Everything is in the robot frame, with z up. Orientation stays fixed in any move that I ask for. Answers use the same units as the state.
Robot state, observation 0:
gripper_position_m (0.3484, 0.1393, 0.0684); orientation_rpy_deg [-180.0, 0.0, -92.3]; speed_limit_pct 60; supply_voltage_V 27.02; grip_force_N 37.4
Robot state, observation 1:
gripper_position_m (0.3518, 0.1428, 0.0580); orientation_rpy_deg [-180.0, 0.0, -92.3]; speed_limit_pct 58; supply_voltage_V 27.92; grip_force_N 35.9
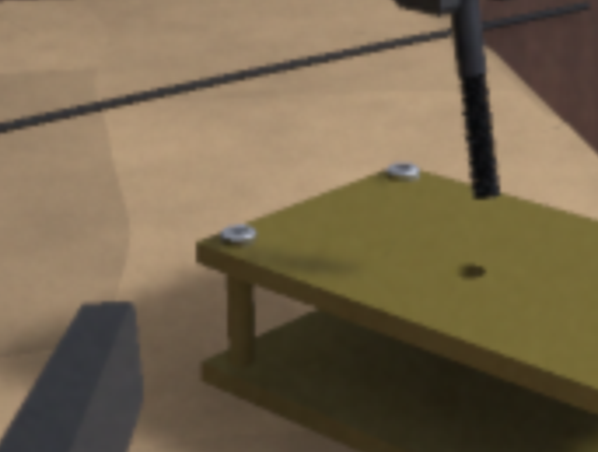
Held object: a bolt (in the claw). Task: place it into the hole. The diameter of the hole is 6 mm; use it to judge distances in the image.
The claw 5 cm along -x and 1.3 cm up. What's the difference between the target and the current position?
(-0.0500, 0.0000, 0.0130)

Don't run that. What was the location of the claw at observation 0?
(0.3484, 0.1393, 0.0684)

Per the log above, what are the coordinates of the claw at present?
(0.3518, 0.1428, 0.0580)
